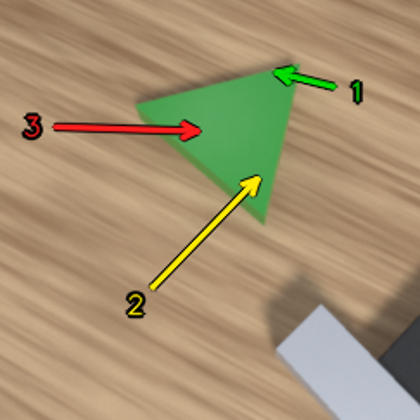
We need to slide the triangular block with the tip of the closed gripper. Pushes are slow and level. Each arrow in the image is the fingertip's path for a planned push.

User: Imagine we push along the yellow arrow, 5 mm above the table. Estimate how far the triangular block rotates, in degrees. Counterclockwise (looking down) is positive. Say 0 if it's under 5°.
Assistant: 25
